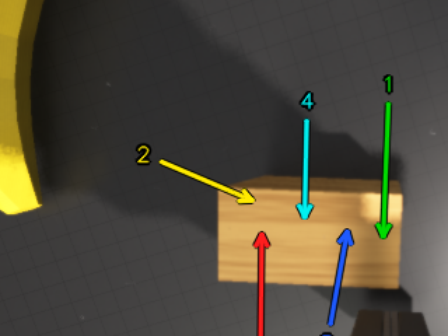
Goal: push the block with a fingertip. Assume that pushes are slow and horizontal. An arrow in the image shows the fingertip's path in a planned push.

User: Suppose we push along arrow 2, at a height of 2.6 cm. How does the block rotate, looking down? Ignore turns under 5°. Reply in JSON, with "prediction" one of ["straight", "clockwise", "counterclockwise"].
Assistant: {"prediction": "straight"}
